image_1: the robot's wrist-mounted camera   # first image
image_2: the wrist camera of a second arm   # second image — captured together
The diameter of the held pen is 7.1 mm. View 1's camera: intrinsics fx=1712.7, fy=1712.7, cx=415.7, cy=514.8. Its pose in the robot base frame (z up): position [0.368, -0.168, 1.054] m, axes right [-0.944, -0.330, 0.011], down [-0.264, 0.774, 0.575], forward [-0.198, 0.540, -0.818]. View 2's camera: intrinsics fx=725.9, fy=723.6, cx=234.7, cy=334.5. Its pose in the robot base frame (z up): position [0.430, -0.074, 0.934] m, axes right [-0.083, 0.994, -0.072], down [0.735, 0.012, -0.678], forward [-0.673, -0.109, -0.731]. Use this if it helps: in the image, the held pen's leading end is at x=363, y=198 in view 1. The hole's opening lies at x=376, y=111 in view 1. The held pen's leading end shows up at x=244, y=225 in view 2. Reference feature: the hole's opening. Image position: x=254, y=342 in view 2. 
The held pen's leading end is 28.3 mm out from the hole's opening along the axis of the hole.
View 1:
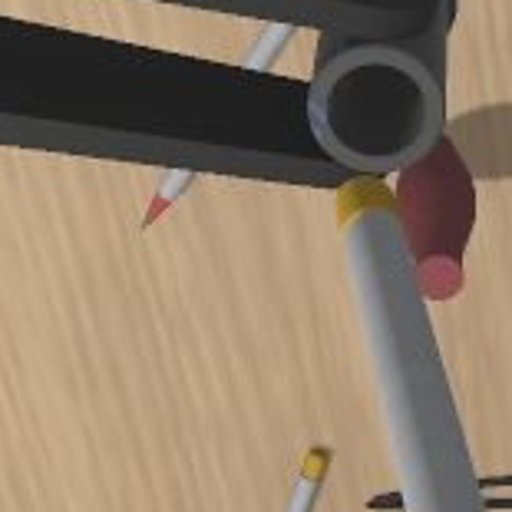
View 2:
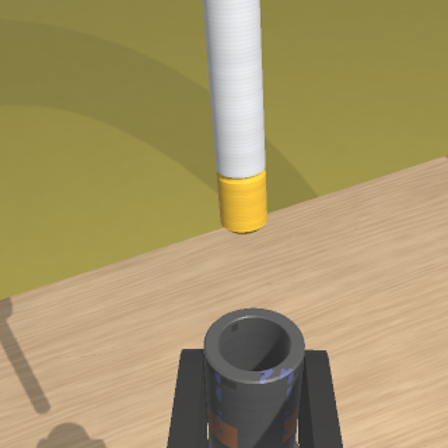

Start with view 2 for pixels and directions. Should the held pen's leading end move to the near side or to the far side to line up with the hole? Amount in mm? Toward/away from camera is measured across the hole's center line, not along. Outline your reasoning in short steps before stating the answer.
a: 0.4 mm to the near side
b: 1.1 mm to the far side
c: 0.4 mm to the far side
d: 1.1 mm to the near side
View 2: leading end at x=244, y=225, hole at x=254, y=342
View 1: leading end at x=363, y=198, hole at x=376, y=111
Let g be the gap along the axis, d the offset away from view 2's camera, and s the offset to the right in view 2
s ≈ -1.9 mm
In view 2 it looks 17.9 mm out along the axis: 0.66 g + 0.75 d + 0.01 s = 17.9
In view 1 it looks -0.7 mm across the axis (right is positive): 0.98 d - 0.18 s = -0.7
Solving: g = 28.4 mm, d = -1.1 mm
Final answer: b
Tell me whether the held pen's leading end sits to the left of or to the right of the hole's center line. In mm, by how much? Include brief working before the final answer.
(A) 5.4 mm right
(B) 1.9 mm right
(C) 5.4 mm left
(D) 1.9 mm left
Leading end at x=244, y=225, hole at x=254, y=342
Gap along the axis ≈ 28.3 mm
Pushed straight in, it lands at x=243, y=347
Its miss has a component of 10.6 px left
Scale that way ≈ 5.5 px/mm
Offset = 10.6 / 5.5 = 1.9 mm
Final answer: D
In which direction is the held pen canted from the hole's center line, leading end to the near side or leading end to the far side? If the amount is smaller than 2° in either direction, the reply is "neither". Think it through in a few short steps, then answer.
If it were straight, the held pen would be seen about 51° from end-on
It's seen about 60° from end-on
Its tail end leans 60 - 51 = 9° to the far side, so its leading end points to the near side
Final answer: near side
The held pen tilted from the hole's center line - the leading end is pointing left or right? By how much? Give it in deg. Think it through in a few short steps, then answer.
Leading end at x=244, y=225
20 mm back along its center line: x=236, y=97
If it were straight, that would be at x=244, y=107
The difference has a component of 8.4 px left
At about 7.49 px/mm, that's 8.4 / 7.49 = 1.1 mm
Its tail end leans asin(1.1 / 20) = 3° that way, so its leading end points right
Final answer: 3° right
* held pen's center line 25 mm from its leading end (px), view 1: x=391, y=306
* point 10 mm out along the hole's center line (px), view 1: x=373, y=145
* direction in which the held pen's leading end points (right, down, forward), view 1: [-0.15, -0.61, 0.78]
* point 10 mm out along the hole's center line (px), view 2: x=255, y=304
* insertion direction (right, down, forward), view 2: [0.01, 0.67, 0.74]
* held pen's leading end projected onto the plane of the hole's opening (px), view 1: x=372, y=96
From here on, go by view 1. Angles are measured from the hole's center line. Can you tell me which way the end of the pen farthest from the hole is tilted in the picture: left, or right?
Right
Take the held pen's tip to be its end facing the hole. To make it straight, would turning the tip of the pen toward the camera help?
Yes
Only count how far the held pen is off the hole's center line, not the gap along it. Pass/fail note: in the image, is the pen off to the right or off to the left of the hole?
Off to the left
